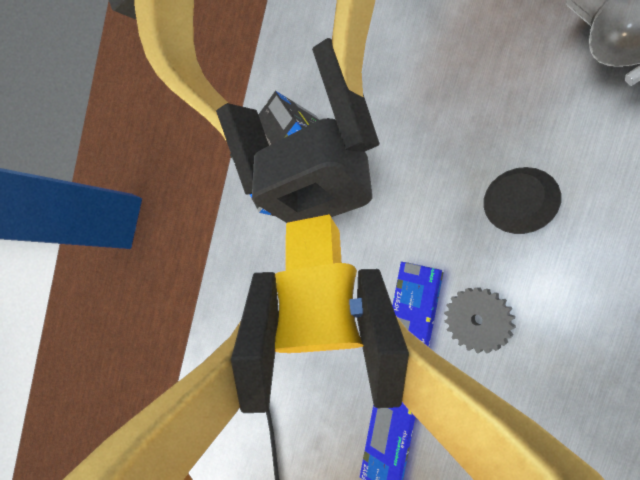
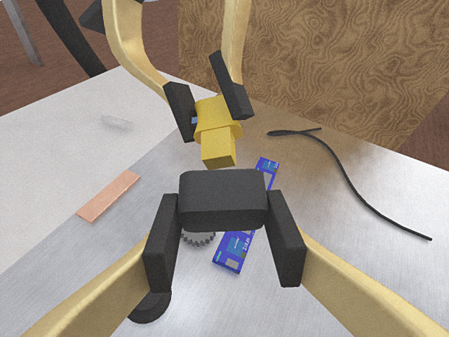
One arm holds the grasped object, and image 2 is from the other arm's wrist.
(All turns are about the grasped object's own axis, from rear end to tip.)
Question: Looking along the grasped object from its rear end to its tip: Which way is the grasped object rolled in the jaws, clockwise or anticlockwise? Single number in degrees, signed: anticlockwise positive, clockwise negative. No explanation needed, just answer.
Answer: 18.9
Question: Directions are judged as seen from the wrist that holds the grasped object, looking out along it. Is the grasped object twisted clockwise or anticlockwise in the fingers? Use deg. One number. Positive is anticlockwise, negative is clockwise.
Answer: 18.9
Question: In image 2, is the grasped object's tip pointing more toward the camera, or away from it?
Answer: Toward
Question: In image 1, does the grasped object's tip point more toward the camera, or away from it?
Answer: Away
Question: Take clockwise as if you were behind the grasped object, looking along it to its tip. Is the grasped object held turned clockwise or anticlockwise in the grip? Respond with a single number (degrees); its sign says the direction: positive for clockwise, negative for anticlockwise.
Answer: -18.9
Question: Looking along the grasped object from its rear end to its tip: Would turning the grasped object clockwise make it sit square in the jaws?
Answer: Yes
